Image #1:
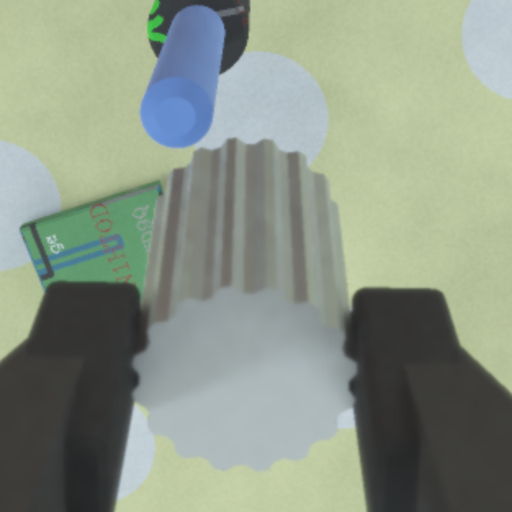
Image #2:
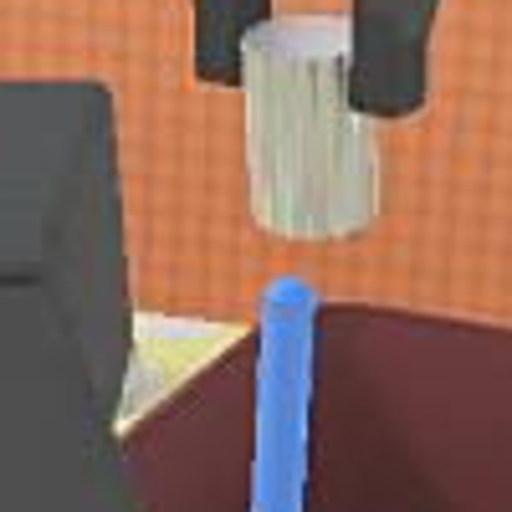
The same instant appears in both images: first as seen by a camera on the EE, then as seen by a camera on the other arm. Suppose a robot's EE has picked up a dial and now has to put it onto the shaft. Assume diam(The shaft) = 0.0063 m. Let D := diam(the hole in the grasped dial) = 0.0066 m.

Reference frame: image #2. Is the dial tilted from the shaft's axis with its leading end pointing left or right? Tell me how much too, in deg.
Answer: Right, 5°
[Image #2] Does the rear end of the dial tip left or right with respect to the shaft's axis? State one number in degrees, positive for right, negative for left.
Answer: -5
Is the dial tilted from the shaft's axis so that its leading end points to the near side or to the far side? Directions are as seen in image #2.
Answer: Far side
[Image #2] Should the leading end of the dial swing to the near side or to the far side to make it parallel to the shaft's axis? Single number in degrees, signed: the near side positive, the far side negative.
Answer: 9
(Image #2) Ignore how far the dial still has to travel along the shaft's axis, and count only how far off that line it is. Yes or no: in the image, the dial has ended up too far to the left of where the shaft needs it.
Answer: No
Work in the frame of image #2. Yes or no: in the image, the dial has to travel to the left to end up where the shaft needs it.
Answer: Yes
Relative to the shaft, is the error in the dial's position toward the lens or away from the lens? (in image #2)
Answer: Toward the lens
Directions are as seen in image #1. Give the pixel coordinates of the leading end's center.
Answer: (246, 220)
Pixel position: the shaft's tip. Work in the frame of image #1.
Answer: (175, 116)
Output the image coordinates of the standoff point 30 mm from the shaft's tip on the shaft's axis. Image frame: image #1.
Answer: (147, 225)
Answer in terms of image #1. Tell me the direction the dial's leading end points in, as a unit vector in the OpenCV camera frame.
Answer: [-0.03, -0.45, 0.89]
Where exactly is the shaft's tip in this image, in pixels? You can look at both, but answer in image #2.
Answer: (289, 281)
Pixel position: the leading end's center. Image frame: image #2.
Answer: (314, 211)
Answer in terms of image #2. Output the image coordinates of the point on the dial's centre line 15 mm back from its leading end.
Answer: (309, 91)
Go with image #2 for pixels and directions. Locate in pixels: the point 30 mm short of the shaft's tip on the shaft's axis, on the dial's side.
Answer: (303, 40)
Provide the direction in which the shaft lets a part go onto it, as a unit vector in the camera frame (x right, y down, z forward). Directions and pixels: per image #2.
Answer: [-0.07, 0.95, 0.31]
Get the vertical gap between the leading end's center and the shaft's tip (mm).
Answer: 12 mm
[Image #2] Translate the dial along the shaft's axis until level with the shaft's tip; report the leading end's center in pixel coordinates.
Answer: (309, 305)
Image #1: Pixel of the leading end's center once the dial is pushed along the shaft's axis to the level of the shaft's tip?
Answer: (248, 179)
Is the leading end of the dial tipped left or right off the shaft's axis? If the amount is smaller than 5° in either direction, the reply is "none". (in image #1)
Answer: none
